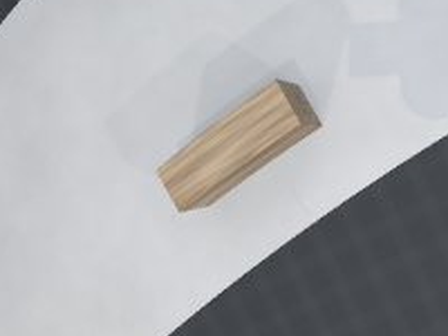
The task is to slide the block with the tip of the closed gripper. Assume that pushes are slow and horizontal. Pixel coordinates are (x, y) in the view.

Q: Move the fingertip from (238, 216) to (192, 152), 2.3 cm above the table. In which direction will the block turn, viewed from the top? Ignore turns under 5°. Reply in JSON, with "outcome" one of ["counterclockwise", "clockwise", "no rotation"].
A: {"outcome": "clockwise"}
